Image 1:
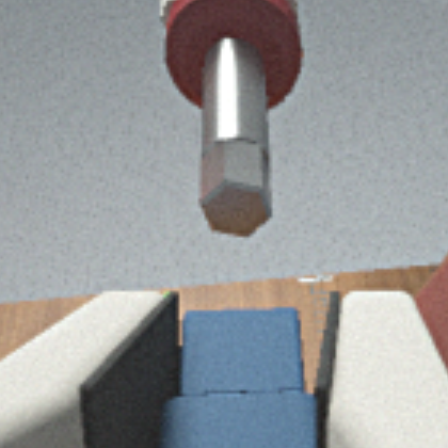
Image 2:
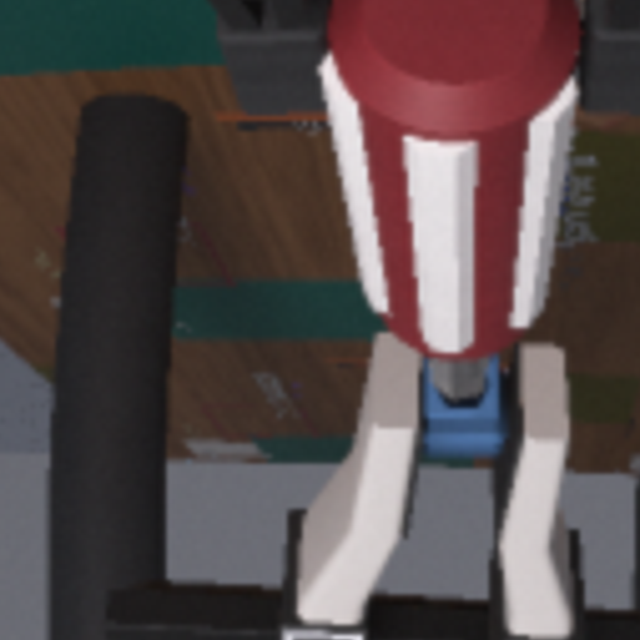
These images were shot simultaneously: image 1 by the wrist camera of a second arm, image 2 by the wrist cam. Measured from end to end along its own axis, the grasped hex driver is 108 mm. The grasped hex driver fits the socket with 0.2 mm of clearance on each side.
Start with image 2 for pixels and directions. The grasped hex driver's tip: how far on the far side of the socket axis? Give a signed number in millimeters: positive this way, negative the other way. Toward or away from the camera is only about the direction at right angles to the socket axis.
-4
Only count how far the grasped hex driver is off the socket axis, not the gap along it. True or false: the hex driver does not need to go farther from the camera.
False
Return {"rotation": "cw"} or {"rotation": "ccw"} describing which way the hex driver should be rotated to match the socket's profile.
{"rotation": "cw"}
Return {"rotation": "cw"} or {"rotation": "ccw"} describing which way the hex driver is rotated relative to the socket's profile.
{"rotation": "ccw"}
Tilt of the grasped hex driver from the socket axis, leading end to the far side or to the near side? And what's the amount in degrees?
near side, 0.3 degrees
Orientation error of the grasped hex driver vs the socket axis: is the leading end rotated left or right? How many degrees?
right, 0.3 degrees
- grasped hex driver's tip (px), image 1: (236, 212)
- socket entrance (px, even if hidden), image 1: (243, 343)
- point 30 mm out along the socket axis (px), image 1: (241, 185)
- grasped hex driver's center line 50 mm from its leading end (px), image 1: (233, 31)
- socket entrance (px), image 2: (462, 384)
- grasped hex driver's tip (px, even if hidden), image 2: (459, 374)
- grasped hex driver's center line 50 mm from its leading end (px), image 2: (458, 255)
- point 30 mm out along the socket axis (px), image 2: (463, 328)
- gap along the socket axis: 19 mm
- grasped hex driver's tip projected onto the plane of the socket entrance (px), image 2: (459, 406)
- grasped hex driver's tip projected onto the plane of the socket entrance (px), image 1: (237, 318)
